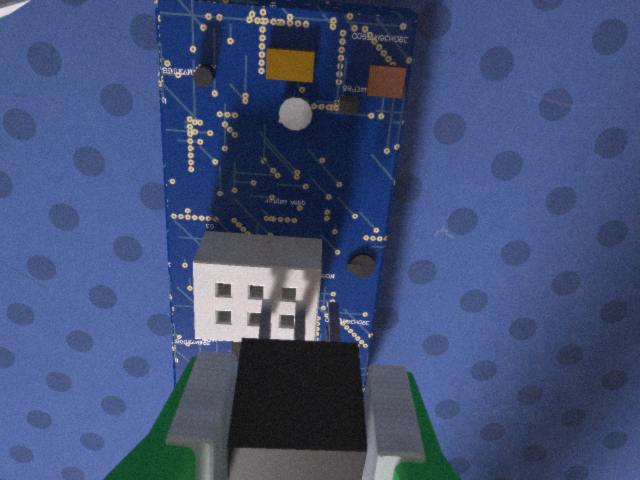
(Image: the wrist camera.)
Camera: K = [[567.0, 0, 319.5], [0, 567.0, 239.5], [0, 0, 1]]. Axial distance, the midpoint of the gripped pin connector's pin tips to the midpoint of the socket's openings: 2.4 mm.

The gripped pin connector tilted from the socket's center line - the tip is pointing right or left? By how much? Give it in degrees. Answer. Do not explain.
Left, 2°
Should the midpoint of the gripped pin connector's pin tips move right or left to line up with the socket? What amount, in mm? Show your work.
Tip at (299, 316), socket at (256, 306)
Gap along the axis ≈ 2.4 mm
Pushed straight in, it lands at (299, 310)
Its miss has a component of 44.1 px right
Scale that way ≈ 4.02 px/mm
Offset = 44.1 / 4.02 = 11.0 mm
Final answer: Left, 11.0 mm
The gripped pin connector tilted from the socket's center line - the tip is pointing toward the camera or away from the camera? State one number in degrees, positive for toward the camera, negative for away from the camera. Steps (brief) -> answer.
If it were straight, the gripped pin connector would be seen about 34° from end-on
It's seen about 44° from end-on
Its tail end leans 44 - 34 = 10° away from the camera, so its tip points toward the camera
Final answer: 10
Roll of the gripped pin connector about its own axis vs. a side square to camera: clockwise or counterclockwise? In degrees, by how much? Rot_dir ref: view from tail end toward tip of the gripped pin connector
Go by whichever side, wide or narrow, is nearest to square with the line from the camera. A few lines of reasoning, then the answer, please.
Across its tip, its midline runs from (262, 314) to (336, 318)
Square to the camera, that would run from (262, 315) to (336, 317)
So it's rolled about 2° clockwise
Final answer: Clockwise, 2°
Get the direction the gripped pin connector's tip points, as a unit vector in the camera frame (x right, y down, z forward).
[-0.01, -0.59, 0.81]
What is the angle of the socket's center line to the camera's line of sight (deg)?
34°
